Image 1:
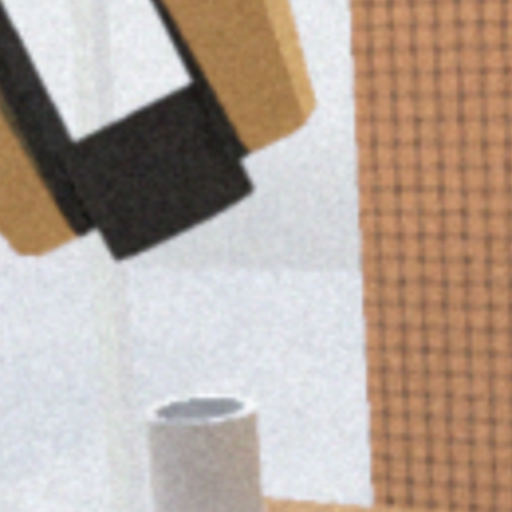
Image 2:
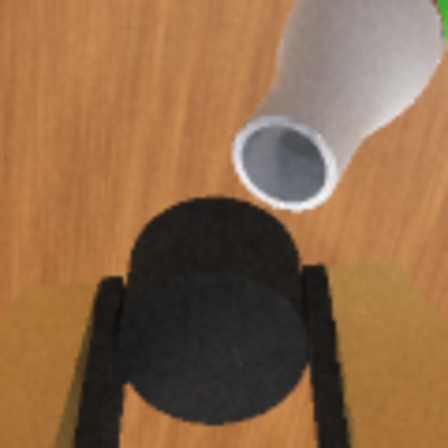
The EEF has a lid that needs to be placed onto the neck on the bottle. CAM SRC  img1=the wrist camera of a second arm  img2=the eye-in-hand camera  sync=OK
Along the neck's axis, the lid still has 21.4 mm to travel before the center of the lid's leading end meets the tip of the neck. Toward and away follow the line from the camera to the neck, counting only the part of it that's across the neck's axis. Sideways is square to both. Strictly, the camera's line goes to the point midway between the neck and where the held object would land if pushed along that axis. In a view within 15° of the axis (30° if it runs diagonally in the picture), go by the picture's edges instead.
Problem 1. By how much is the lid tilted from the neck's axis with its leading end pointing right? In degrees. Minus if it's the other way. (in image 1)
22.8

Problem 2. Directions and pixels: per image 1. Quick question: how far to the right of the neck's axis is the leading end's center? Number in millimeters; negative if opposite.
-0.2
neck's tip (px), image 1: [200, 408]
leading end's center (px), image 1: [185, 225]
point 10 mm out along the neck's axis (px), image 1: [193, 323]
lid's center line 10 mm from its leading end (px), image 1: [145, 147]
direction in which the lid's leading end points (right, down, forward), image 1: [0.43, 0.84, 0.34]
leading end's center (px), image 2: [215, 269]
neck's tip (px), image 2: [283, 165]
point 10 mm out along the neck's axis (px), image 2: [253, 212]
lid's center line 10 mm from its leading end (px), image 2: [214, 325]
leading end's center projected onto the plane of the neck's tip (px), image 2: [284, 162]
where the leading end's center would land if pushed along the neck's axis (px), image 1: [198, 409]

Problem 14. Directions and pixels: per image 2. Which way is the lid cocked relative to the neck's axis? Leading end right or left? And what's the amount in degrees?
left, 16.7 degrees

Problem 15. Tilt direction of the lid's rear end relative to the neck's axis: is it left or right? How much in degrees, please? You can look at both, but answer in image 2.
right, 16.7 degrees
